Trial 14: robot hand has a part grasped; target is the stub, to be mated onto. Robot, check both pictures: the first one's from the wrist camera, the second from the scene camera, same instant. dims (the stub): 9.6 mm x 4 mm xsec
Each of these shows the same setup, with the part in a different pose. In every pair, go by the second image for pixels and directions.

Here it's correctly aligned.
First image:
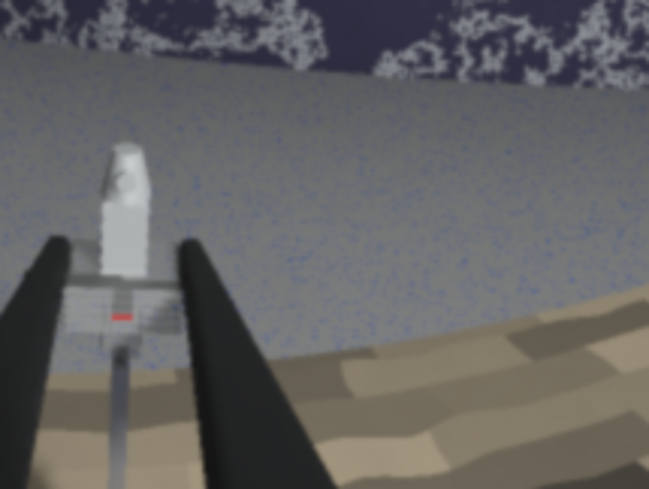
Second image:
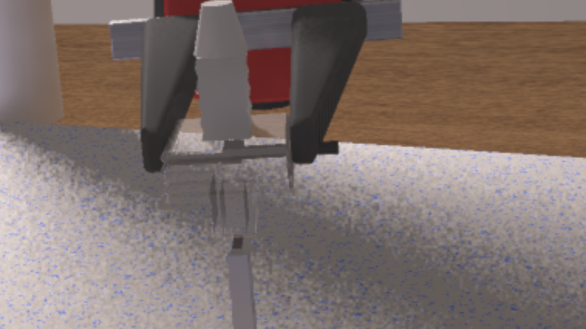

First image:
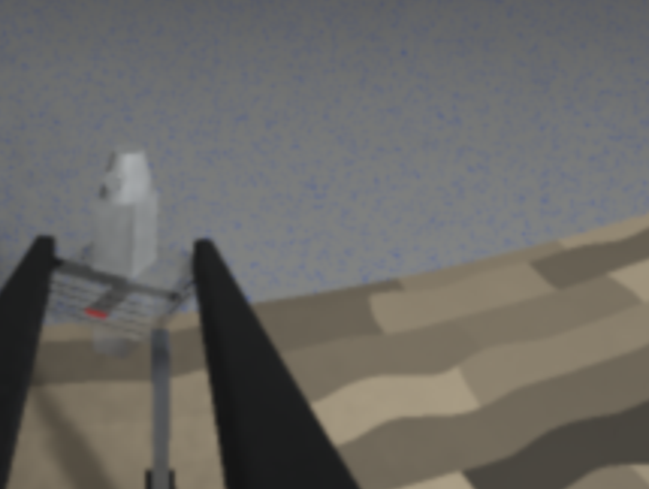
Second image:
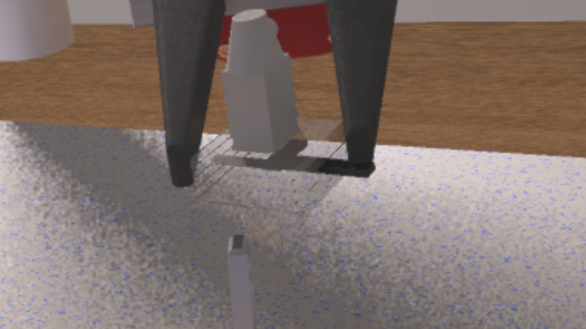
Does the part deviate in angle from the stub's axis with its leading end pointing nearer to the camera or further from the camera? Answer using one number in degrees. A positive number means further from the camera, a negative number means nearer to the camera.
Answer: 7
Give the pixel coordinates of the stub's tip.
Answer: x=237, y=241

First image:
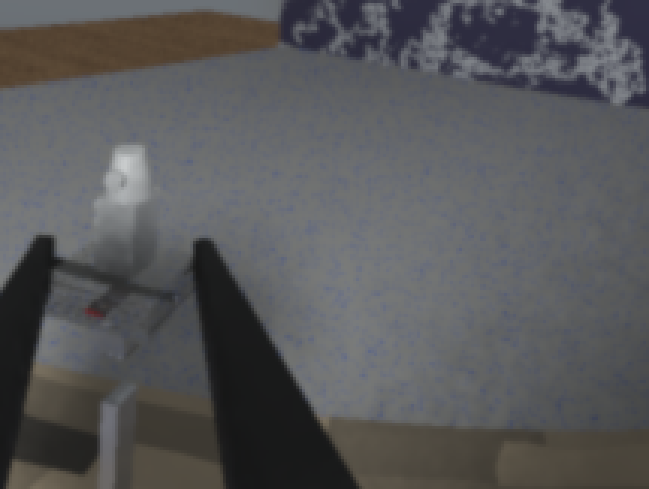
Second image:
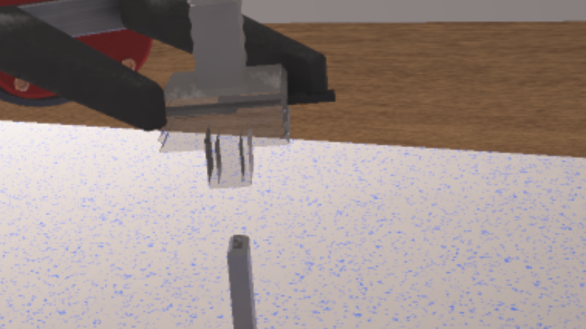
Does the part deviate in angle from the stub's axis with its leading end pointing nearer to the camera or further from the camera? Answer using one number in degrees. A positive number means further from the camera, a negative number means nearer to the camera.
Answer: 0
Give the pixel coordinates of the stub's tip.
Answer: x=237, y=241

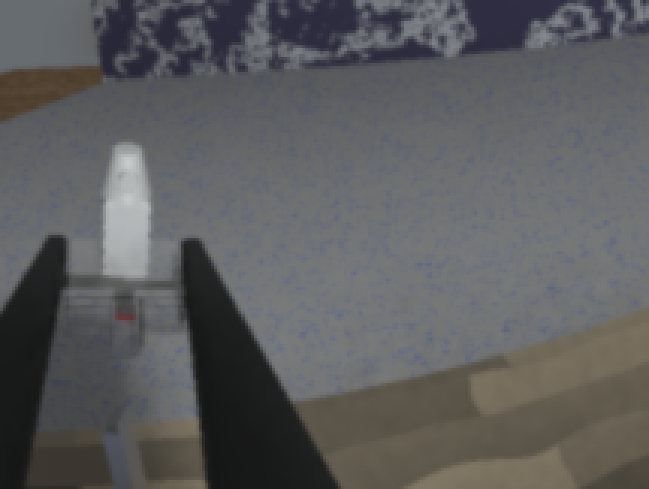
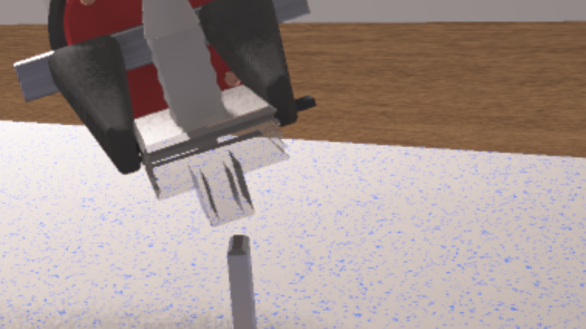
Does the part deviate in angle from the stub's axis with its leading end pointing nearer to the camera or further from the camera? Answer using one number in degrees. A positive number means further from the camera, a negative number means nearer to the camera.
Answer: -2
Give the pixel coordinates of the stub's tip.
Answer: x=237, y=241

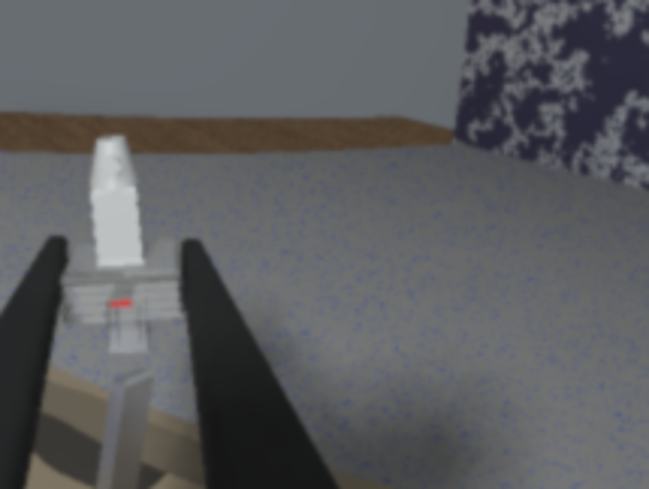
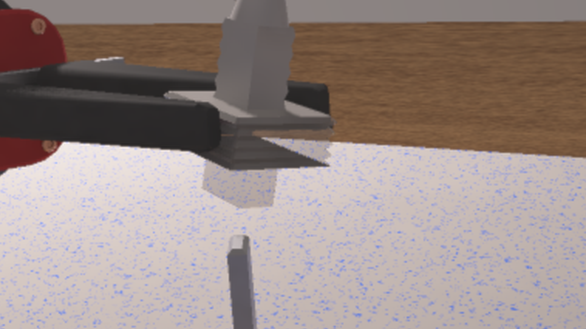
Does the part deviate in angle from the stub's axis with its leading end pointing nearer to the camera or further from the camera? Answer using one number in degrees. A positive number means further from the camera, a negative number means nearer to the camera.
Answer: -4
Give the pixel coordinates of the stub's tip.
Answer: x=237, y=241

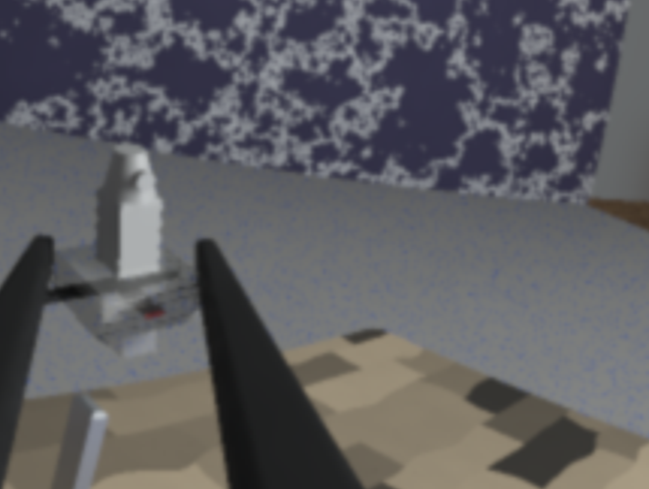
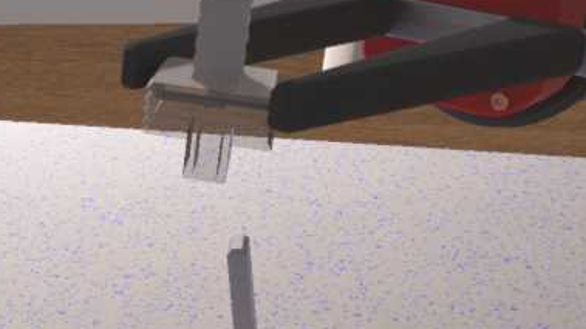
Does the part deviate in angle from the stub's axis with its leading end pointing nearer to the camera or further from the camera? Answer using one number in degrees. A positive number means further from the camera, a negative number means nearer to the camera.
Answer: 1
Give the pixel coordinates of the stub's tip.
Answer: x=237, y=241
